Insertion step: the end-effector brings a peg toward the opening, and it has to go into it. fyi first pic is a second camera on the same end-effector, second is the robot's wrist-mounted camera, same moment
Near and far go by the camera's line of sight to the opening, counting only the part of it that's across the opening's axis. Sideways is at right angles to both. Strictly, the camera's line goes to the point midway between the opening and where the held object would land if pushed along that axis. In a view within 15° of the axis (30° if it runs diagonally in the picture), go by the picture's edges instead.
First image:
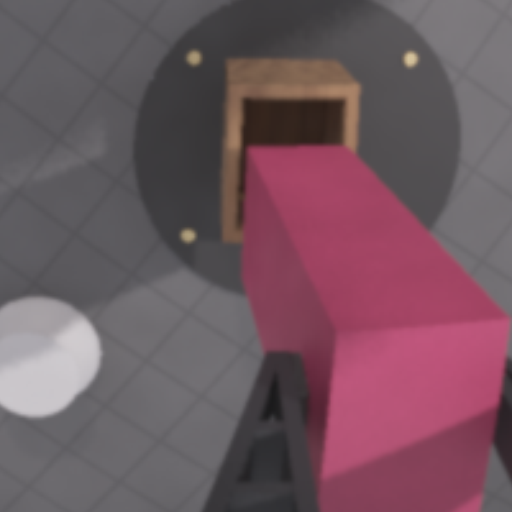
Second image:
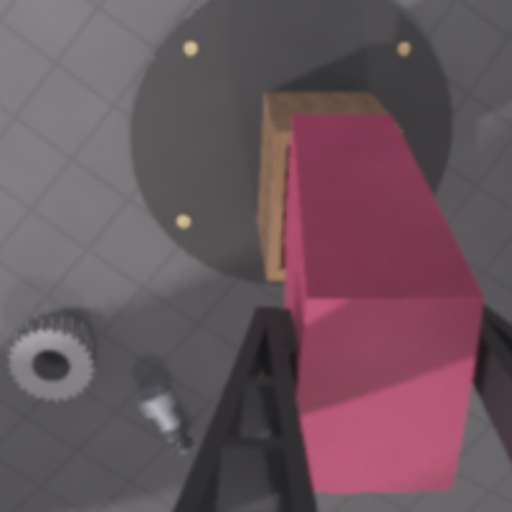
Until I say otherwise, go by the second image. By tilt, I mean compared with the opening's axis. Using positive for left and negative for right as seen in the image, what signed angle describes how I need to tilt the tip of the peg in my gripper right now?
4°
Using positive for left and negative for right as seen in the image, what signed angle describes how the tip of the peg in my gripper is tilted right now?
-4°
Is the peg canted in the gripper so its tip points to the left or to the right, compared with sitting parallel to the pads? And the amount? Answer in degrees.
4 deg right
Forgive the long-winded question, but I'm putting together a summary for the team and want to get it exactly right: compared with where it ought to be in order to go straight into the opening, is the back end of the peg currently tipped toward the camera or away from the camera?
Toward
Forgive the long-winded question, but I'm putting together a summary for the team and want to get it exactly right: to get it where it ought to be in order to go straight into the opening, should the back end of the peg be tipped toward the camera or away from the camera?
Away
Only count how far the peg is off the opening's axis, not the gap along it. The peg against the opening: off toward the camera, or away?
toward the camera
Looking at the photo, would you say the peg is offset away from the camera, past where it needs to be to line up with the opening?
No
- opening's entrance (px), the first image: (291, 166)
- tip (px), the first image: (294, 211)
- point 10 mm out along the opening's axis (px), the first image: (294, 175)
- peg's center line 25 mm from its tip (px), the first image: (310, 241)
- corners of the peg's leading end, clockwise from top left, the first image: (247, 146), (347, 145), (338, 272), (241, 275)
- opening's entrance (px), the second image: (334, 207)
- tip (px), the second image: (337, 178)
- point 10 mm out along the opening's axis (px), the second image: (339, 219)
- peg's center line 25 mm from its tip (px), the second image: (344, 208)
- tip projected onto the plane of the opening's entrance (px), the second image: (334, 170)
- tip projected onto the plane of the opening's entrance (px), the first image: (292, 204)
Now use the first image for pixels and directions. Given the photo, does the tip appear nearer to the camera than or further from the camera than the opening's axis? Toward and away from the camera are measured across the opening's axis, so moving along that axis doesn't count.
further
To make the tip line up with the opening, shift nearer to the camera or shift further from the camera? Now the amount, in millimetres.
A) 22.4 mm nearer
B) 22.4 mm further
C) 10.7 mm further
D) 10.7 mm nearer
D
